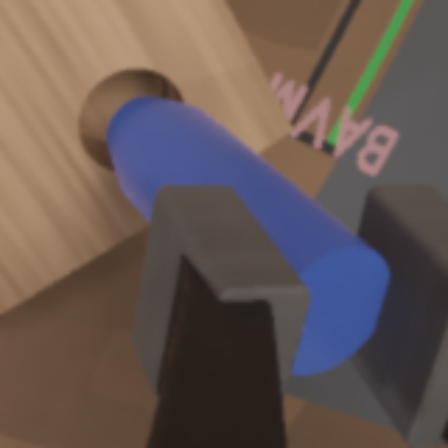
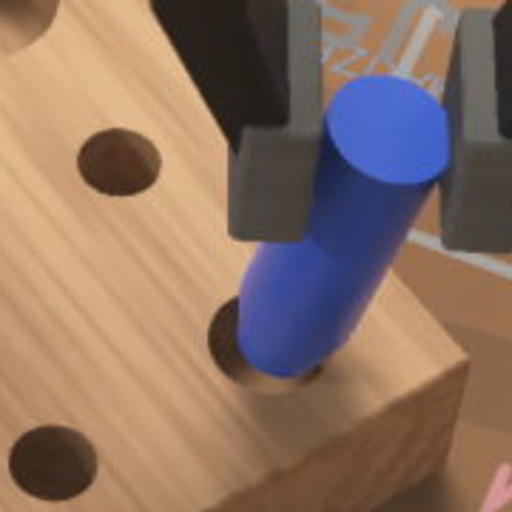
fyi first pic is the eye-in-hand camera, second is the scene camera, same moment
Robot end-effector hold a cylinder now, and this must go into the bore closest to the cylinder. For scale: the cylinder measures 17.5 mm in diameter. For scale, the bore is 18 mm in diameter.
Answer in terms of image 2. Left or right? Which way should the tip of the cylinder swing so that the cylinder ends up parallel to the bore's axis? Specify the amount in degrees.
Right, 11 degrees
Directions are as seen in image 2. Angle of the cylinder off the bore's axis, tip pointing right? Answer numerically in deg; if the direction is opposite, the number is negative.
-11
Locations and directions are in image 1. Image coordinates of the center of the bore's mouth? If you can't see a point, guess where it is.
[132, 121]
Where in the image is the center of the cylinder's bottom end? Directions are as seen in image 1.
[140, 130]
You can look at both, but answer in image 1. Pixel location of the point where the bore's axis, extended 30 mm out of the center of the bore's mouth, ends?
[188, 204]
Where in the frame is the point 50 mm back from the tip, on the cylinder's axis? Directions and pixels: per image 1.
[313, 295]
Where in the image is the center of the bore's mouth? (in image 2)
[269, 340]
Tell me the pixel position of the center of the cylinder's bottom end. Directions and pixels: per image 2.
[278, 342]
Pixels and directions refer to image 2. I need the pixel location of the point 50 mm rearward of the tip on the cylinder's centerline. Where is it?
[381, 146]
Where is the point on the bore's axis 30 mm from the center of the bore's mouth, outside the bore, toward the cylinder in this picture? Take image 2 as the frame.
[289, 219]
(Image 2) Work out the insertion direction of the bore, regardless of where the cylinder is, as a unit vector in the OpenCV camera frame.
[-0.09, 0.58, 0.81]
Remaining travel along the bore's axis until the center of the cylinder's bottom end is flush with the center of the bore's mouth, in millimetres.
1.3 mm
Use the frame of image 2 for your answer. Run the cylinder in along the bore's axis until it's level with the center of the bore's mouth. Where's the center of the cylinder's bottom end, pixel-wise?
[277, 347]
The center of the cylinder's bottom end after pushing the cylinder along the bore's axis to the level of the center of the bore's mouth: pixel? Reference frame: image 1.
[138, 127]
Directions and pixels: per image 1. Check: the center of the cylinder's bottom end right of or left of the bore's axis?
Right
